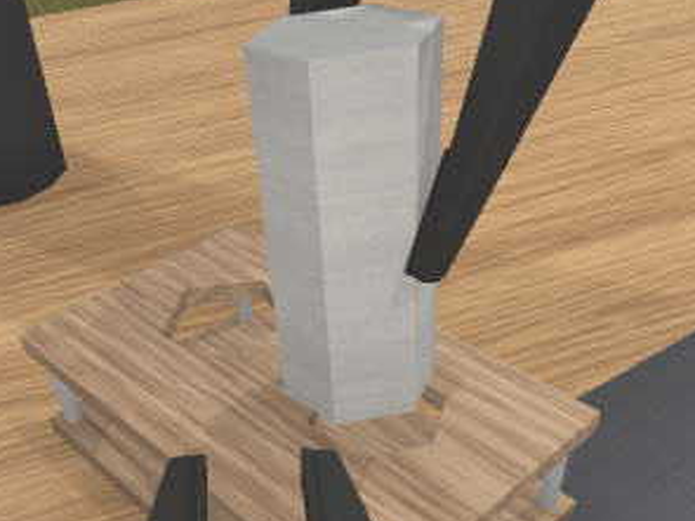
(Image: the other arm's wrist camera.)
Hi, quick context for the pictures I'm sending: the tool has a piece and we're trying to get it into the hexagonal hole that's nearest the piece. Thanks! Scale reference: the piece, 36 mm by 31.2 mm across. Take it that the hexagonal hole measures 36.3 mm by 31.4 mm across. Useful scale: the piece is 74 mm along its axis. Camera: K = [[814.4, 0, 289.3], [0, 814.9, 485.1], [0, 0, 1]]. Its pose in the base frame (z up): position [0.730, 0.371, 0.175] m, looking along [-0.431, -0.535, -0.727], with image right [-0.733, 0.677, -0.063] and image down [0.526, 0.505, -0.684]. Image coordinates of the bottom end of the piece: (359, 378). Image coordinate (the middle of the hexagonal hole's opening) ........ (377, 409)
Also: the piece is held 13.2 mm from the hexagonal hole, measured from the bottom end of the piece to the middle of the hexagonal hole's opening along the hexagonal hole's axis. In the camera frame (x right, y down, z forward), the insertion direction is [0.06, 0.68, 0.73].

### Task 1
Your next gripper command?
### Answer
Swing the piece's upper end 2° right and 4° toward the camera, pivoting on its tip. Turn it 4° counterclockwise, as seen from its upper end. Move the piece 0.004 m right and 0.004 m away from the camera. Then slide it straight in.
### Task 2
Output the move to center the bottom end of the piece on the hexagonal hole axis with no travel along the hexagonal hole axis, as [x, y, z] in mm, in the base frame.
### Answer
[-5.9, 0.5, 0.0]
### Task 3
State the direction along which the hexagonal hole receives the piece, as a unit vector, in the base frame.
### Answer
[0.00, 0.00, -1.00]
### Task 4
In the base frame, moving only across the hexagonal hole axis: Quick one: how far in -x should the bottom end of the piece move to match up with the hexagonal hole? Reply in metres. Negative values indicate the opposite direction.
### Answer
0.006
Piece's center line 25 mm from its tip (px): (355, 282)
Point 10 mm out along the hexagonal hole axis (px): (378, 378)
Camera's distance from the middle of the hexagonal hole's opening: 20.5 cm
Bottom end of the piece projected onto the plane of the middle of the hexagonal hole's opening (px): (359, 420)
